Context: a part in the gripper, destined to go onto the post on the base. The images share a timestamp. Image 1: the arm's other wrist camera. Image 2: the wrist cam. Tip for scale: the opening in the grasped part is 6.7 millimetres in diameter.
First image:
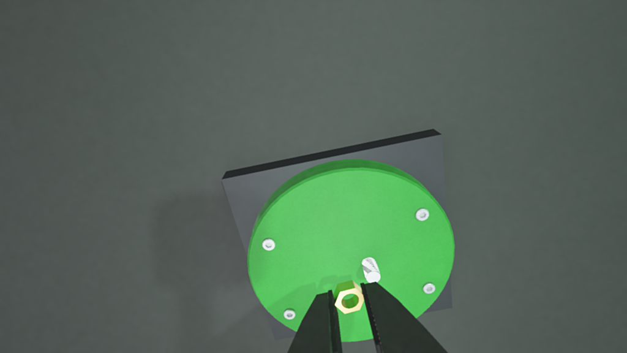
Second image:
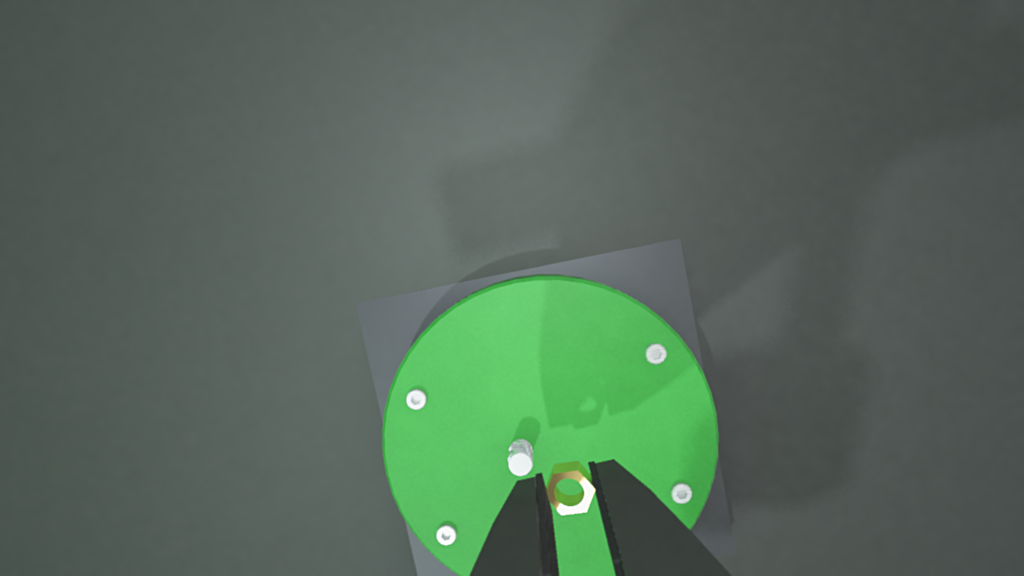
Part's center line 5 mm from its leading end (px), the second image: (569, 492)
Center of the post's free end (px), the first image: (373, 277)
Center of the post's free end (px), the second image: (520, 464)
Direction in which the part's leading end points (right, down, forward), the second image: [0.13, -0.14, 0.98]
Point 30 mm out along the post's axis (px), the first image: (392, 340)
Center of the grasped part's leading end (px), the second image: (570, 481)
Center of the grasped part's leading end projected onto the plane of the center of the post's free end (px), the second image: (568, 466)
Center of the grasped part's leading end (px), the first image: (346, 291)
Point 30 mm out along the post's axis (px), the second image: (516, 529)
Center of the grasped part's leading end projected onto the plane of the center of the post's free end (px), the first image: (344, 277)
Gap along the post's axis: 8 mm

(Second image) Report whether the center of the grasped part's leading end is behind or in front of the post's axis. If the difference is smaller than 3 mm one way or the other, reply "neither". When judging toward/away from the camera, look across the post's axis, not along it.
neither

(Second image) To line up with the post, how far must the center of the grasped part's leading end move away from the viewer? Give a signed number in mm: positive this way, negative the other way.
-1
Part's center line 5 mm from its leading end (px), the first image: (350, 300)

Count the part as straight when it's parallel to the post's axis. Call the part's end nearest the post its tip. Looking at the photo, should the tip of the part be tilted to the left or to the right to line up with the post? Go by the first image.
To the right.
